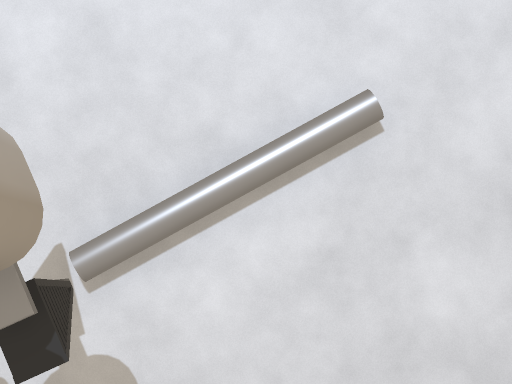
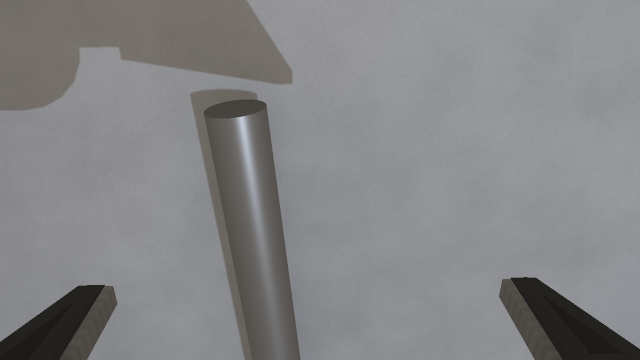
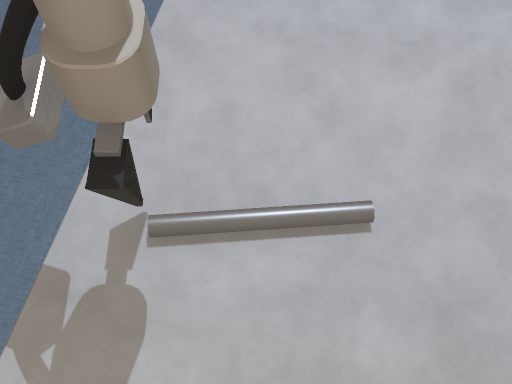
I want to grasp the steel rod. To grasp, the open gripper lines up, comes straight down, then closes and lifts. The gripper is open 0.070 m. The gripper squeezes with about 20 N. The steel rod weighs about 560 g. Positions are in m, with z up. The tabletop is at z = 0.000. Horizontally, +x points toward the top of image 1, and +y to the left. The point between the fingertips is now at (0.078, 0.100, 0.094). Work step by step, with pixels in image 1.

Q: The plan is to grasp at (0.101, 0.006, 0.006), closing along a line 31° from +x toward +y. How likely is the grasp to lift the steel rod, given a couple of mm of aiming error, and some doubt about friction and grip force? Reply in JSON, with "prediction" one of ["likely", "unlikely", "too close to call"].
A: Open fingertips: (199, 139) and (257, 234)
Their height above the table: 0.006 m
Way in: clear.
The fingers overlap it by 0.015 m from their tips.
Width at the pads: 0.020 m
Once gripped, the pads press on it head-on.
Weight: about 560 g
Center of mass: (227, 184), 0.001 m horizontally from the middle of where it's gripped
The pads can hold that.
Answer: {"prediction": "likely"}
